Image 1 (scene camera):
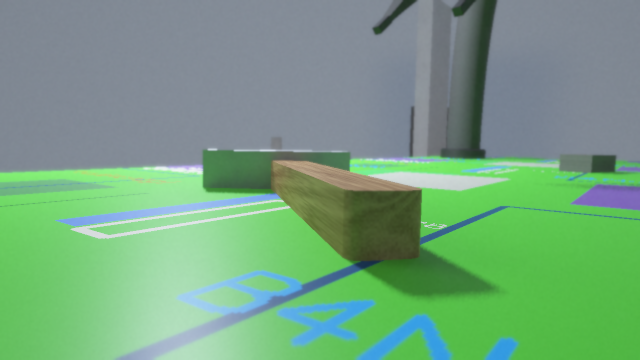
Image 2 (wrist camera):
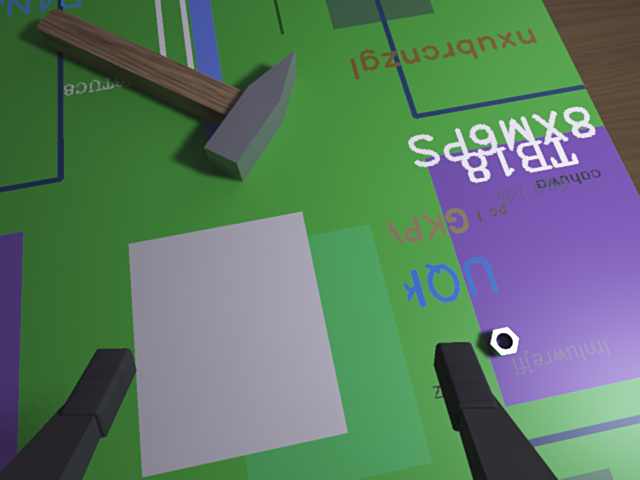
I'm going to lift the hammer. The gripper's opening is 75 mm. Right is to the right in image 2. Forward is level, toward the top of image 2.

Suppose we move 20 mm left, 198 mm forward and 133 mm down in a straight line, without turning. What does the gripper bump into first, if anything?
The hammer
